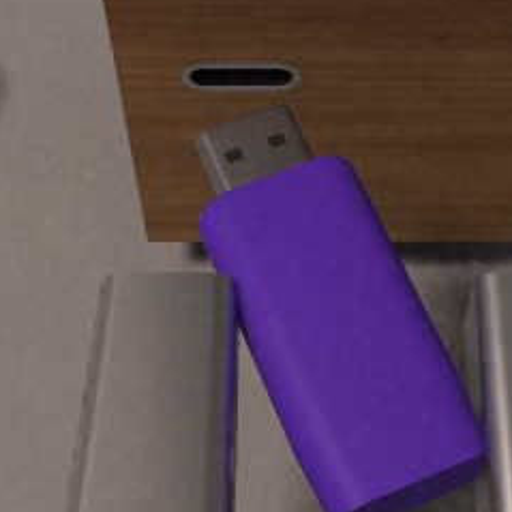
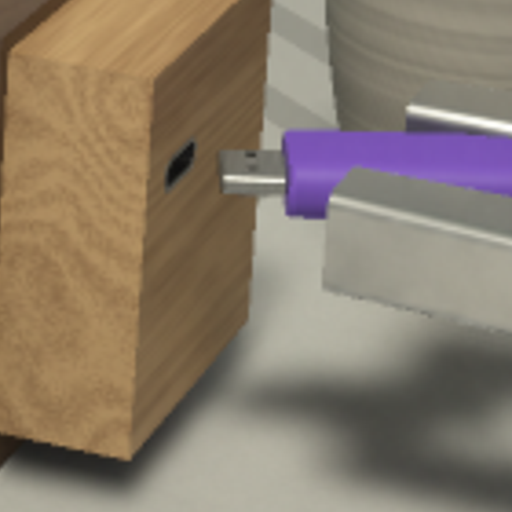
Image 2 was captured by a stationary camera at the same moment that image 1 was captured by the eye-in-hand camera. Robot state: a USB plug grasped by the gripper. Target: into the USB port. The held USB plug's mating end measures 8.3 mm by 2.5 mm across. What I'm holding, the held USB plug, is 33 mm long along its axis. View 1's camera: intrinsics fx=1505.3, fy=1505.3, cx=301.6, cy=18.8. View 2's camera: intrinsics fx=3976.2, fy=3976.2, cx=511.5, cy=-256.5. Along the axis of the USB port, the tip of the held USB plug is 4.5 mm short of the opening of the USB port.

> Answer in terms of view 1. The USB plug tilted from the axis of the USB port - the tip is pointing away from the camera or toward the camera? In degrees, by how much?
1 deg away
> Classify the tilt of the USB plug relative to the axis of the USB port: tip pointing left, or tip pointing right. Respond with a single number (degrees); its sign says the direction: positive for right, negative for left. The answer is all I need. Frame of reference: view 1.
-23
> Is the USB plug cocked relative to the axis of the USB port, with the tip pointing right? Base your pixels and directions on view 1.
no
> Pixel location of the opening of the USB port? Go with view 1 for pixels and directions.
x=241, y=76
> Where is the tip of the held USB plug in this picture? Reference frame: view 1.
x=240, y=122
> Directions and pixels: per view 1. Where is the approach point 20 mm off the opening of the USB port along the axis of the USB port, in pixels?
x=235, y=301
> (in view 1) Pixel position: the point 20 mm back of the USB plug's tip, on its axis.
x=340, y=336
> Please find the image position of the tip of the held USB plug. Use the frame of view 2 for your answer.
x=219, y=171
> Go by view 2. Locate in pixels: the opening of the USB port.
x=180, y=164
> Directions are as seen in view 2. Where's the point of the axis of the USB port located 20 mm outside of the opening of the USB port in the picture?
x=357, y=199
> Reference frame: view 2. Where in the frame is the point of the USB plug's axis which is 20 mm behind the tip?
x=405, y=176
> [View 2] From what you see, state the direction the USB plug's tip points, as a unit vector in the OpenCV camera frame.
[-0.99, -0.04, -0.14]
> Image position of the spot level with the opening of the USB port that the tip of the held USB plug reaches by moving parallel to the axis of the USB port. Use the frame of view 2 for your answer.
x=180, y=163
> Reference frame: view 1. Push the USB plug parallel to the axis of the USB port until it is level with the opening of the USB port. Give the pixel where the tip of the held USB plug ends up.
x=241, y=76
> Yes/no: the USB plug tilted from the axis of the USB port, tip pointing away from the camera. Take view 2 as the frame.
no
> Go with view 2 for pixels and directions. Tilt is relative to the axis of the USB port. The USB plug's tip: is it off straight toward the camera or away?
Toward, by 21°.
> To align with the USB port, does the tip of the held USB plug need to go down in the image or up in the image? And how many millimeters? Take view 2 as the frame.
0.1 mm down
